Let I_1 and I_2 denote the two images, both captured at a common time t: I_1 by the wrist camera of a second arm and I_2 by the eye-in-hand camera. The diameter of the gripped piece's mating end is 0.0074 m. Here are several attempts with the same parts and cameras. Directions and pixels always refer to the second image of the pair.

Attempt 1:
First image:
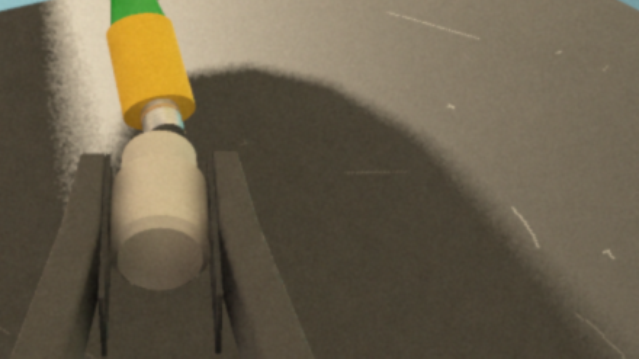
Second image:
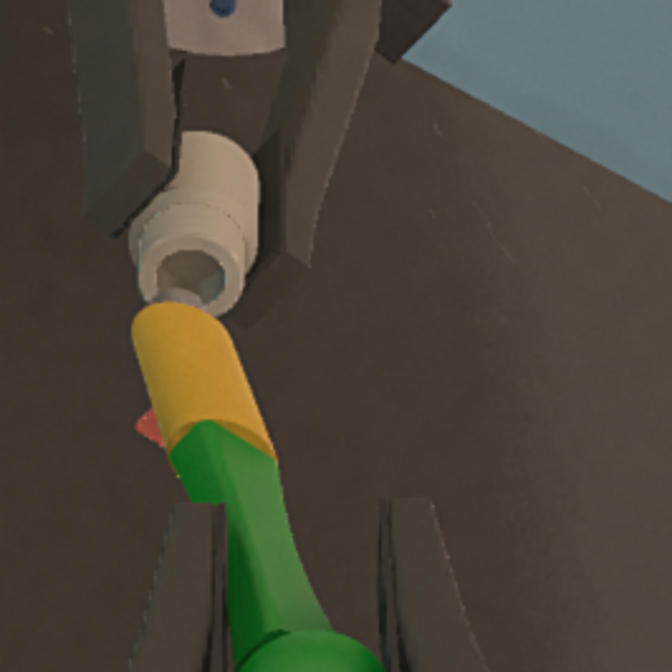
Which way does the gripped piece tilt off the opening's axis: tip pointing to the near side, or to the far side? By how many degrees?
2 deg to the far side
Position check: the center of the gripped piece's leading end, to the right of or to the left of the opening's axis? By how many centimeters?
0.16 cm left
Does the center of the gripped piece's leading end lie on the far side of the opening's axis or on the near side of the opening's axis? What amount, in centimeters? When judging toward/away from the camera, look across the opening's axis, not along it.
0.02 cm to the far side
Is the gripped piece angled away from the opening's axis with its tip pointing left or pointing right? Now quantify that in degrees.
13 deg left
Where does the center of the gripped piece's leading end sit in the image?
[173, 314]
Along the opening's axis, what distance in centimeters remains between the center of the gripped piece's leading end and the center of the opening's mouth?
0.72 cm

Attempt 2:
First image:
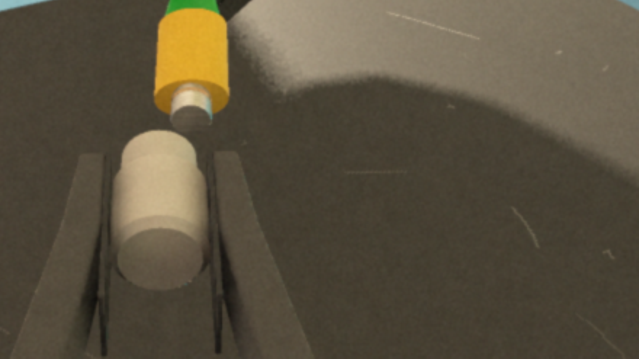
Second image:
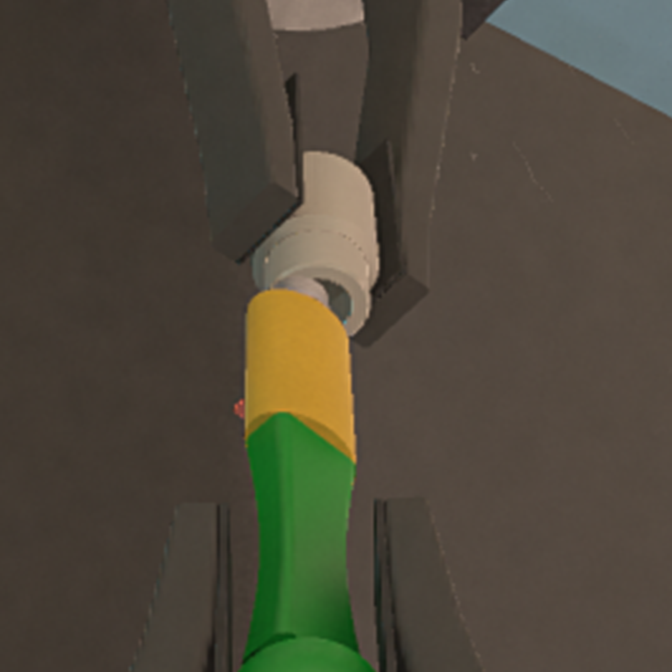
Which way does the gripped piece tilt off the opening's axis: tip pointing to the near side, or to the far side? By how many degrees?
3 deg to the far side
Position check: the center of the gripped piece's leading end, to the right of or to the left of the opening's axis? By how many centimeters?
0.24 cm left
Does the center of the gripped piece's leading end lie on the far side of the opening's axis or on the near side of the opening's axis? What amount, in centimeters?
0.61 cm to the near side
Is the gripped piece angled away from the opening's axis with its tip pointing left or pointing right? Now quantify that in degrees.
0 deg
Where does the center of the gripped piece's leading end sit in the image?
[297, 301]
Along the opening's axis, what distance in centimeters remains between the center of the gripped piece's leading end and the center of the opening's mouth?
0.67 cm

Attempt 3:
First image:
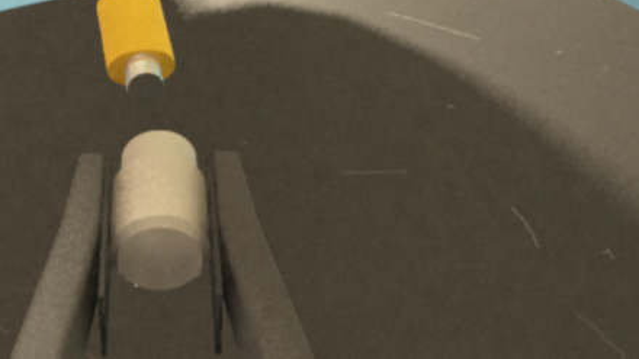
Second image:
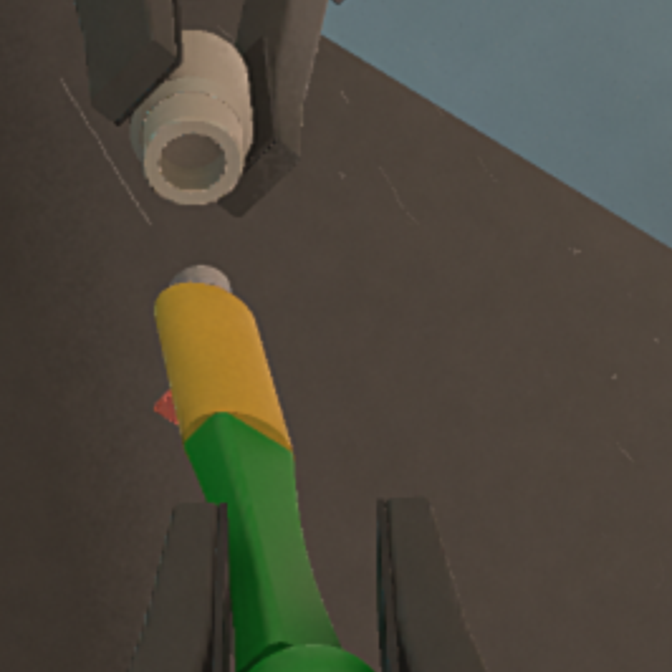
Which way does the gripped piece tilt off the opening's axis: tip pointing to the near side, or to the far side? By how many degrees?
3 deg to the near side
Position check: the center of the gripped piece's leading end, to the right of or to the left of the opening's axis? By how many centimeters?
0.01 cm right
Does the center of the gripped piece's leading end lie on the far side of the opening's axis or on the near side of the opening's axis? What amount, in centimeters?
0.35 cm to the far side
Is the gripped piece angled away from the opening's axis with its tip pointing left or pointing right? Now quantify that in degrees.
7 deg left
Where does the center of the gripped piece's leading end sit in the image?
[198, 290]
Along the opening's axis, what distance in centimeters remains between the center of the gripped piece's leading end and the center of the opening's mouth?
2.42 cm

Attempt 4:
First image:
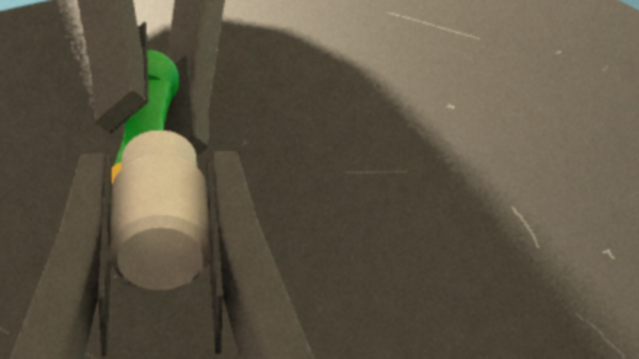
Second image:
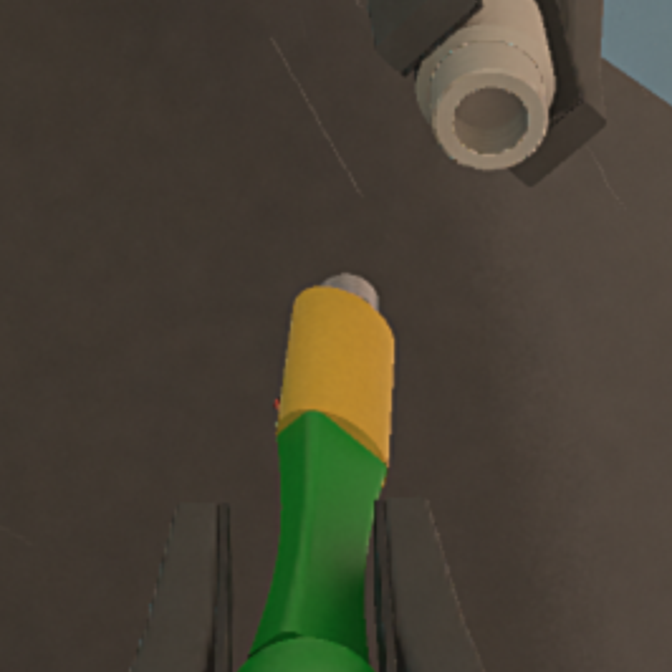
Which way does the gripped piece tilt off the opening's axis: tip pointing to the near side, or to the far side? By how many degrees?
0 deg
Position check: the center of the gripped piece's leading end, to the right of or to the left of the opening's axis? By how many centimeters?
1.79 cm left
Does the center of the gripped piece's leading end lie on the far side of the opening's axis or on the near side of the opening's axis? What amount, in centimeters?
2.22 cm to the far side
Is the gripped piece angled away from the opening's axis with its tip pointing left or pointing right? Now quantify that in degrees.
3 deg right
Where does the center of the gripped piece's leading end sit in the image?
[346, 299]
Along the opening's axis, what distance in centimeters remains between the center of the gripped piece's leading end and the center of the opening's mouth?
0.04 cm

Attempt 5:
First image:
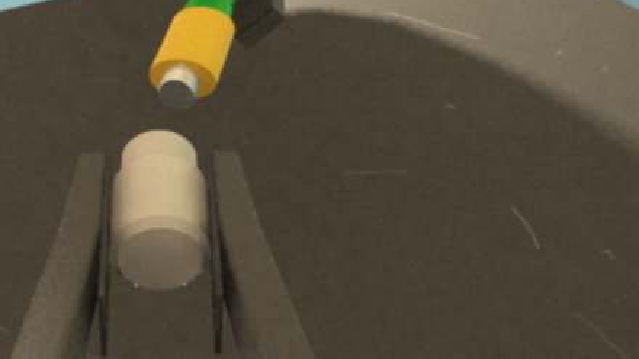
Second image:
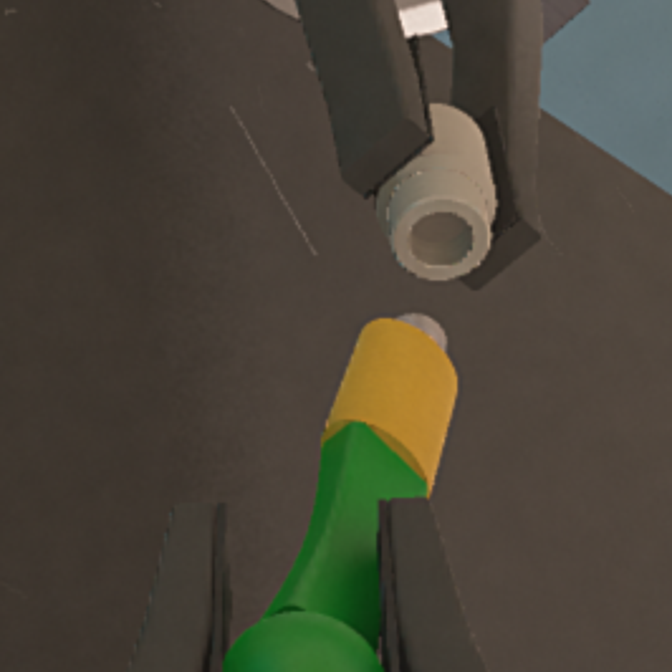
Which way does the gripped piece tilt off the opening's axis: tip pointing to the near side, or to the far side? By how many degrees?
8 deg to the far side
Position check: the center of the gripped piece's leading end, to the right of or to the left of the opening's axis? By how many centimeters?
0.47 cm left
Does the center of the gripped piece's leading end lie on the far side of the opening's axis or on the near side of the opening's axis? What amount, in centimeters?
0.08 cm to the near side
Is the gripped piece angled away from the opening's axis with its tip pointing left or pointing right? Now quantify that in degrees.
12 deg right
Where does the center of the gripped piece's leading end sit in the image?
[416, 340]
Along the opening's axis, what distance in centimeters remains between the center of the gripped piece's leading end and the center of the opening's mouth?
2.24 cm
